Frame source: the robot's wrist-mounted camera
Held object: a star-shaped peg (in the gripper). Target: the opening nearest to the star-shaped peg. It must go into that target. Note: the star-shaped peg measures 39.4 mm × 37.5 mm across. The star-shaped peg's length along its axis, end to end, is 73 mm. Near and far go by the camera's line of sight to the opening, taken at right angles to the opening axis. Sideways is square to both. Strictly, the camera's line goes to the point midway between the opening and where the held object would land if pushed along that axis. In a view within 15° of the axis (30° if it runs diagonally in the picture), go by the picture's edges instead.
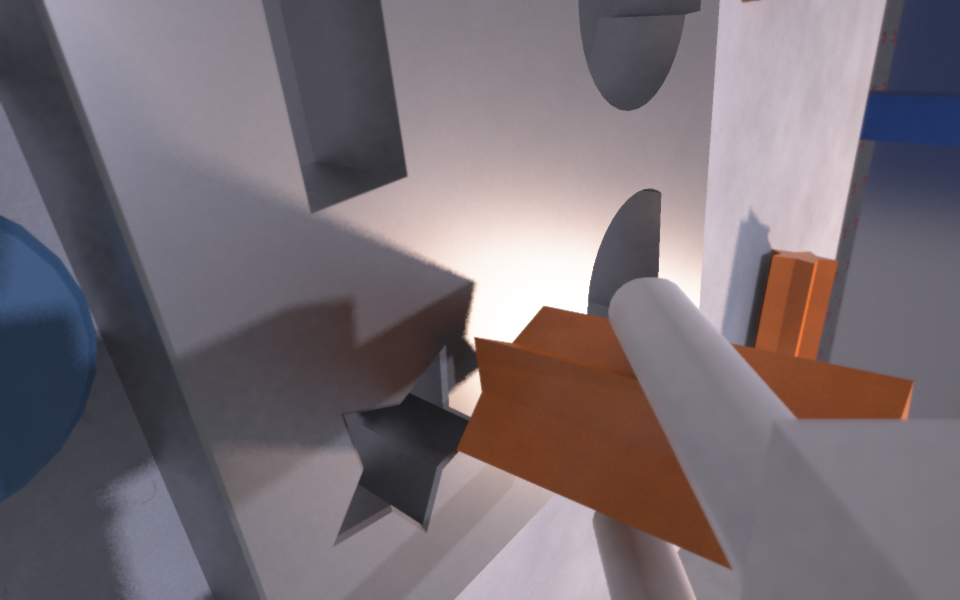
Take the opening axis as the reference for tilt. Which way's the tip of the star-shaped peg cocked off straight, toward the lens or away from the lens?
Away

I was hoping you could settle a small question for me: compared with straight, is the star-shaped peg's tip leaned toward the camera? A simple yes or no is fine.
No

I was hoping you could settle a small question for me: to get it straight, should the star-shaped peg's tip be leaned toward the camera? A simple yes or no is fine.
Yes

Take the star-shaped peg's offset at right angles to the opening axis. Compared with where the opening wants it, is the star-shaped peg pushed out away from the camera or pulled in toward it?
Pushed out

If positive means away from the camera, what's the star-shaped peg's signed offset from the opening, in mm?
+13.1 mm

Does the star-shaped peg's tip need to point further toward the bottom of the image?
No

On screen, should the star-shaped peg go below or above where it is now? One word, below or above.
below

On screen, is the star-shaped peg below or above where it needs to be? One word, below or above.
above

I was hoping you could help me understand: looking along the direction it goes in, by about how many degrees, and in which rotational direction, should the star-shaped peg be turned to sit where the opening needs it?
9° counterclockwise

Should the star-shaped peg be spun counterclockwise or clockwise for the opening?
Counterclockwise

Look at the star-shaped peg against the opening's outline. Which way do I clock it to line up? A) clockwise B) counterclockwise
B
